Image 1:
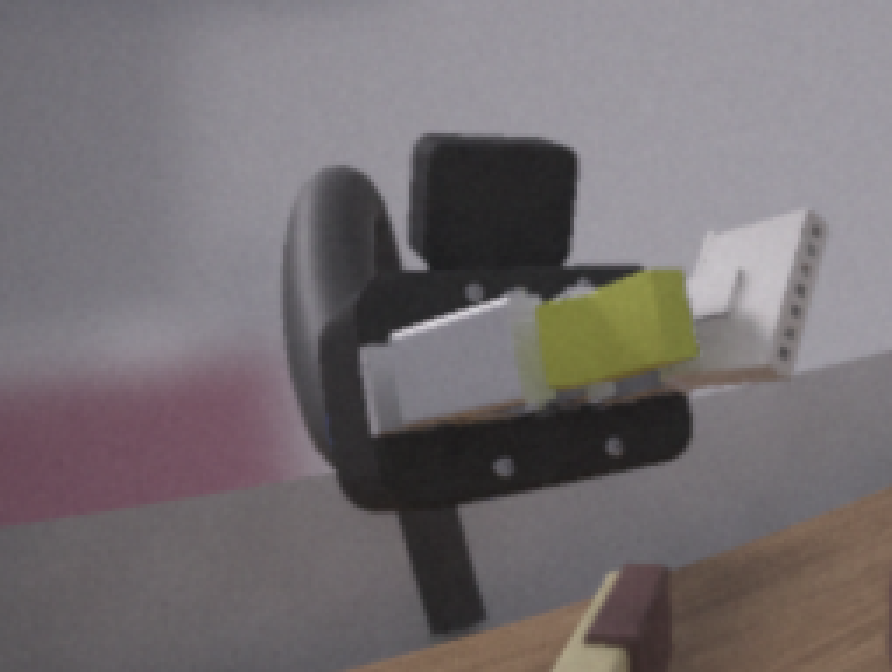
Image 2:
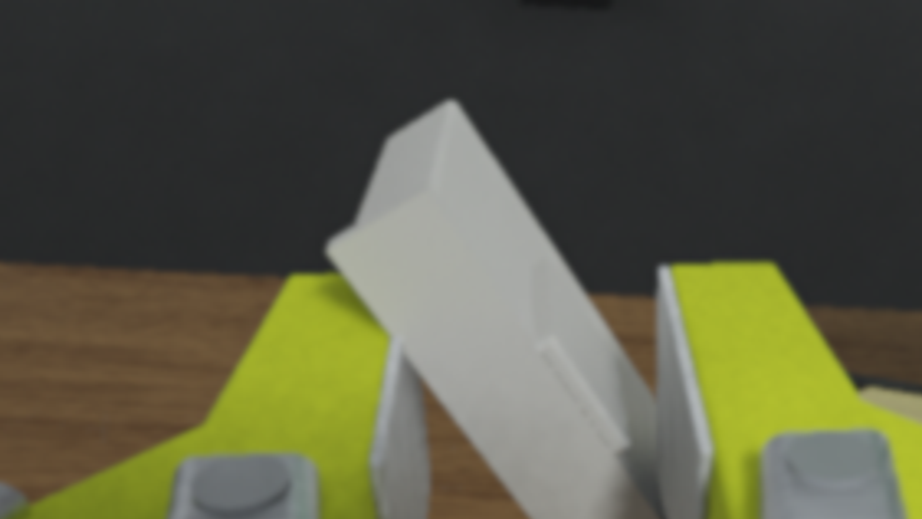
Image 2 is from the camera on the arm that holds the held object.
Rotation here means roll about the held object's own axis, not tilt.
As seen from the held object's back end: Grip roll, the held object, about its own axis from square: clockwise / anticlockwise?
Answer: Anticlockwise
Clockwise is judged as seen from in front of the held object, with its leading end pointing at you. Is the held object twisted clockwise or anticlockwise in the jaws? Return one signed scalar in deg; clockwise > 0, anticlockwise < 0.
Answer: +31
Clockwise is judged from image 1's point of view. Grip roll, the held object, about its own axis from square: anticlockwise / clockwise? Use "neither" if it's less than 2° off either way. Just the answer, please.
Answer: Clockwise
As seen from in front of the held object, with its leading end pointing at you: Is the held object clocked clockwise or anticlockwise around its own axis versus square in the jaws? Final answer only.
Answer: Clockwise
